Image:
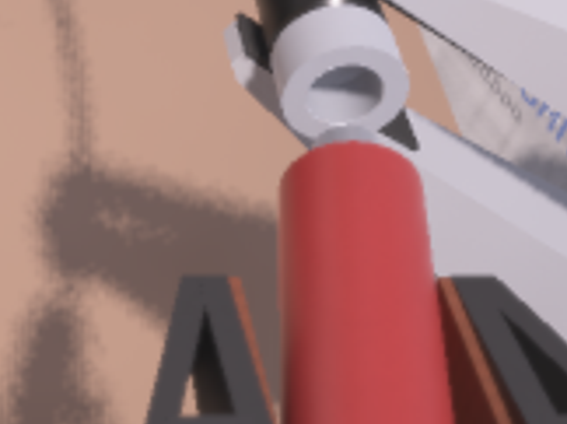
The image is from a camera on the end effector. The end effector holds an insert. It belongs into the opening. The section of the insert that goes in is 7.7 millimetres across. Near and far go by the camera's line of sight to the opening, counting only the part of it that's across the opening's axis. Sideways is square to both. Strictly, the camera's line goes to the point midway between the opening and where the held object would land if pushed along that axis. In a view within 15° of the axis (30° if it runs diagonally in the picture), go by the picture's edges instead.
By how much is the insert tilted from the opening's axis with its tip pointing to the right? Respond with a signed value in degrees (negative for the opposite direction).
8
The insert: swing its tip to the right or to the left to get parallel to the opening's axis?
Left
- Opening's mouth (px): [344, 95]
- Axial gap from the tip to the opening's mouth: 9.4 mm
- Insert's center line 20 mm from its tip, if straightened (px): [388, 287]
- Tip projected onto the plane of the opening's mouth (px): [330, 96]
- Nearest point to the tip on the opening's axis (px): [362, 150]
